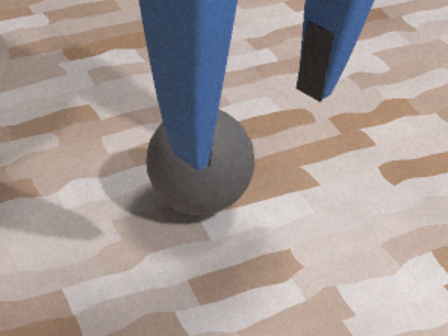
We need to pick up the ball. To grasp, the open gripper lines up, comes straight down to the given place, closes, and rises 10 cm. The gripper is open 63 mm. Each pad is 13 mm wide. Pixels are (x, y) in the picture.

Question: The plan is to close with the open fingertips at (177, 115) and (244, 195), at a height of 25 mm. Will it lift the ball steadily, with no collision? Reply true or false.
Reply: true
